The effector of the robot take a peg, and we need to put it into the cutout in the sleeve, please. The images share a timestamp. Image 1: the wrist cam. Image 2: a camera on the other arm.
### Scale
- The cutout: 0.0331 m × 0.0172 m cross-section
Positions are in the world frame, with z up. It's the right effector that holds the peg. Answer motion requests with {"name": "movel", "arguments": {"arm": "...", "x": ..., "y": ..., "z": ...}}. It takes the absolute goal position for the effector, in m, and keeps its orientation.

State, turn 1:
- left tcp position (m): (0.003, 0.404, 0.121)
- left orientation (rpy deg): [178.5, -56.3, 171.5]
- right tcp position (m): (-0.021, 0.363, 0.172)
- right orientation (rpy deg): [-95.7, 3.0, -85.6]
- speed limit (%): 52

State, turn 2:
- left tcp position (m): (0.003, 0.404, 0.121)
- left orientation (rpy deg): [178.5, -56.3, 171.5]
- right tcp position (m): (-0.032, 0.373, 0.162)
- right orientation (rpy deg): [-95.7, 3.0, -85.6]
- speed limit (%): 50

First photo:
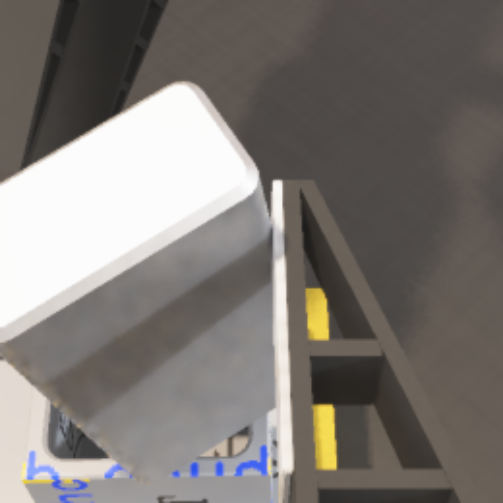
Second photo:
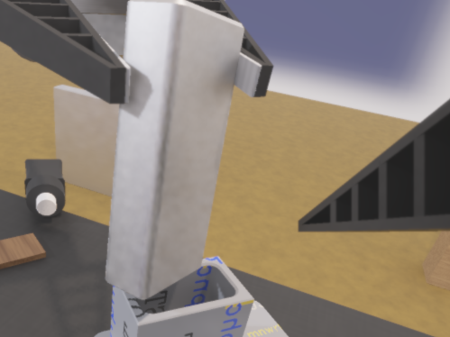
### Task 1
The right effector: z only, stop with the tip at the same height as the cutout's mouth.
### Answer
{"name": "movel", "arguments": {"arm": "right", "x": -0.032, "y": 0.373, "z": 0.156}}
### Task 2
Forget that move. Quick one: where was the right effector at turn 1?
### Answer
(-0.021, 0.363, 0.172)
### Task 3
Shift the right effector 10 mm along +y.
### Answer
{"name": "movel", "arguments": {"arm": "right", "x": -0.032, "y": 0.383, "z": 0.162}}
